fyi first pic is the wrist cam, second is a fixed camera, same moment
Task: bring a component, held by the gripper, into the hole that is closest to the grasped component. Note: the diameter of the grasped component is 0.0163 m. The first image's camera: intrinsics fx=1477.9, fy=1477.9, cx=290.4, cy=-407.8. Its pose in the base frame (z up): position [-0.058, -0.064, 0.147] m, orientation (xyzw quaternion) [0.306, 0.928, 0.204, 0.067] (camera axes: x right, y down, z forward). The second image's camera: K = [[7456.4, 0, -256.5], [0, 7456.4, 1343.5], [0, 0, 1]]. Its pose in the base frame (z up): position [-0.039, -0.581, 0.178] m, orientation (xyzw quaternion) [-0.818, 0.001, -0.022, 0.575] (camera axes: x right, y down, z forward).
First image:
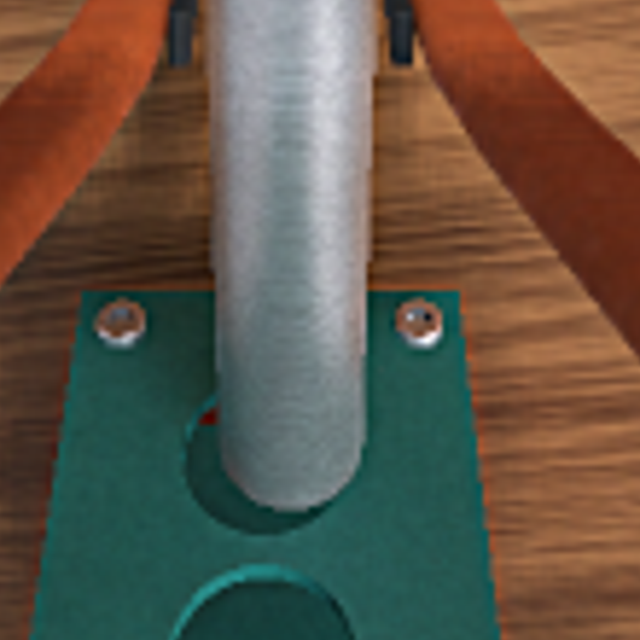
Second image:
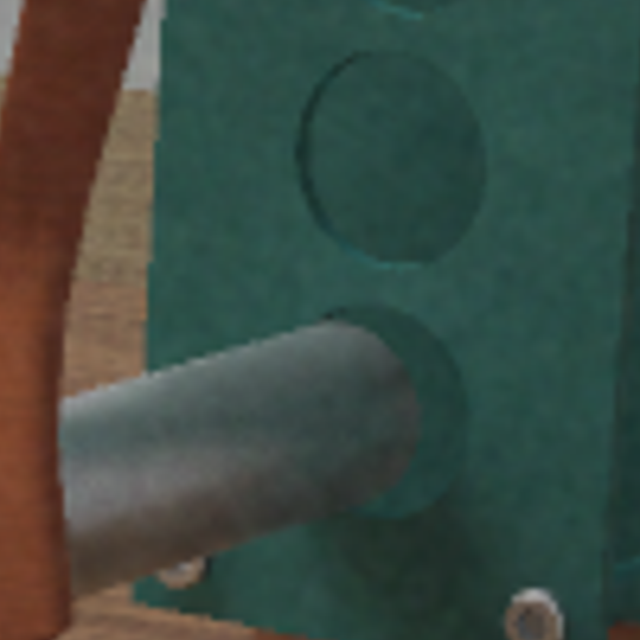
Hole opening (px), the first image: [266, 451]
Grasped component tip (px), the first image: [290, 439]
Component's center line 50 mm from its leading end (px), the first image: [290, 103]
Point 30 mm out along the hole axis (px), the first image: [264, 261]
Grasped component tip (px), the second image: [339, 414]
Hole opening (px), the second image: [374, 411]
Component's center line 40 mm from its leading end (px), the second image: [95, 491]
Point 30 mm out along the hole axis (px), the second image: [195, 468]
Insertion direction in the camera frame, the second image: [0.57, -0.26, 0.78]
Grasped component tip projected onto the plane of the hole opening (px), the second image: [346, 412]
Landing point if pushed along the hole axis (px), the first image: [290, 446]
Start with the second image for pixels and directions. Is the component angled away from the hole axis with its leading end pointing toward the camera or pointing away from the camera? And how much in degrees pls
0 deg
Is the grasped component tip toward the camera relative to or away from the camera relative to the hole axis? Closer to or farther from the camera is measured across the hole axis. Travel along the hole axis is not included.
Away
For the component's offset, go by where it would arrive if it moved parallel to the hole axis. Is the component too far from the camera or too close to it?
Too far from the camera, by 2.8 mm.
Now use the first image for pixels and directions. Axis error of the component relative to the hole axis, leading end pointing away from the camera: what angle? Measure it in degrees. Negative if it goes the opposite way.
0
